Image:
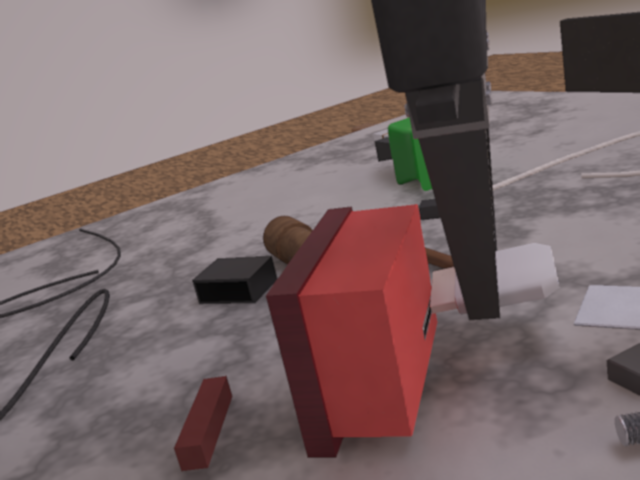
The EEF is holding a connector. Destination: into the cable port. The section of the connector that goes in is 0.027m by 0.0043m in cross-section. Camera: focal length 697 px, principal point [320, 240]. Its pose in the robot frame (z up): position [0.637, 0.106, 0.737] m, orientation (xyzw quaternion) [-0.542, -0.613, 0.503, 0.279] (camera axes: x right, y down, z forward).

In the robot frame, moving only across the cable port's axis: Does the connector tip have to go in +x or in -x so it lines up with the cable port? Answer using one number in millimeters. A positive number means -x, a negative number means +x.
-15
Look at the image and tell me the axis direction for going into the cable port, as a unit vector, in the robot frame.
[0.00, -1.00, 0.00]
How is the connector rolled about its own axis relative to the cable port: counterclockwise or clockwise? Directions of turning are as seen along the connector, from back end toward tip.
Counterclockwise
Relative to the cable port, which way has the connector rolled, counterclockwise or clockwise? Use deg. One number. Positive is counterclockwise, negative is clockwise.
8
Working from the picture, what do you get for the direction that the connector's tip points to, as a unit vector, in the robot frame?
[0.03, -0.99, -0.14]
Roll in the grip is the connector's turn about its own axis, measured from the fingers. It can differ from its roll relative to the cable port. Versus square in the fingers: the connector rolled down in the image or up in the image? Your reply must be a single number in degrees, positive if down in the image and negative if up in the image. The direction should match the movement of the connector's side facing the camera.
-2
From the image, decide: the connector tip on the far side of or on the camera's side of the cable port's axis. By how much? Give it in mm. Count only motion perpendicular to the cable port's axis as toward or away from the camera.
Unclear from this view: somewhere between 7 mm to the far side and 17 mm to the far side. I'd look again from closer, or from another side.
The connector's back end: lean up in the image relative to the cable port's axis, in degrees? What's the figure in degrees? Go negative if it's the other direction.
8
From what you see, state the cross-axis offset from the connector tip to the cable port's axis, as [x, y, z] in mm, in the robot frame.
[14.7, 0.0, -4.1]
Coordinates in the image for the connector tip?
[432, 292]
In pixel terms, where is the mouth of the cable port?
[427, 317]
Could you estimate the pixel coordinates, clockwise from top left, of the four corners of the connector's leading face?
[432, 271], [435, 279], [432, 314], [429, 306]
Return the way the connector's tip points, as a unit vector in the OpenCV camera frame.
[-0.92, 0.23, 0.33]
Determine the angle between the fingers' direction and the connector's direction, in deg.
82°
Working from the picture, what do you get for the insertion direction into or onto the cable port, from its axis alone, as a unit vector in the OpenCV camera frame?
[-0.94, 0.09, 0.31]
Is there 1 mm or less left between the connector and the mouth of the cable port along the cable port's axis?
Yes
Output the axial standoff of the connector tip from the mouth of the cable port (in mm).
1 mm
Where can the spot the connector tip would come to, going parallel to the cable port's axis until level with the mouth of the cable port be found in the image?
[430, 292]
